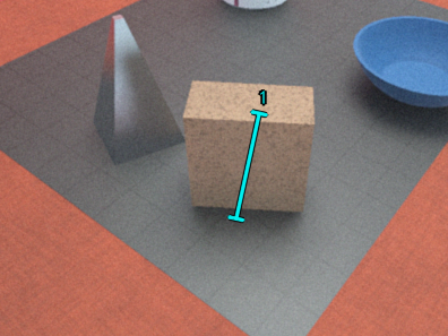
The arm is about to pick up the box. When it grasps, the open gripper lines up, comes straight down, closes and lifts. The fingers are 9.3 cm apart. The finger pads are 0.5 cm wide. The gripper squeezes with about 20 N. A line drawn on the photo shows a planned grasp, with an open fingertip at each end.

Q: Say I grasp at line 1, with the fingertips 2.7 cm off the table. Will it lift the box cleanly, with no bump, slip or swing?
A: Yes
